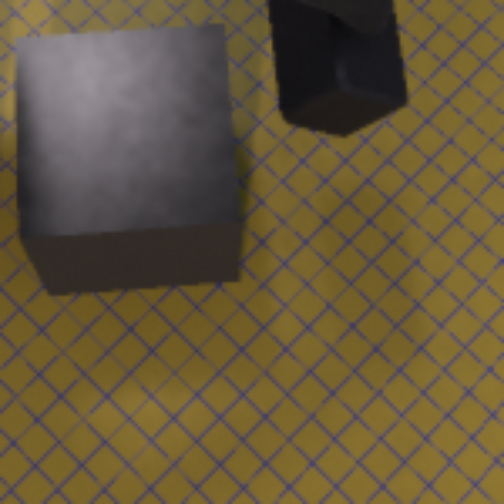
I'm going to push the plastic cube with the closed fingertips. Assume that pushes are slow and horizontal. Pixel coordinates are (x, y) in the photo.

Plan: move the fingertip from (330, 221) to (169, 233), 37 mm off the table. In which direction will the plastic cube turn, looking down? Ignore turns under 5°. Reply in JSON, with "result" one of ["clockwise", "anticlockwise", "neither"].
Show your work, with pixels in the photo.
In the photo, it goes mostly left.
The center of mass is at (132, 165). Projected to the push's height, it's at (130, 153).
The push's line passes below the center of mass.
Pushing left, below the center of mass, turns it clockwise.
Answer: {"result": "clockwise"}
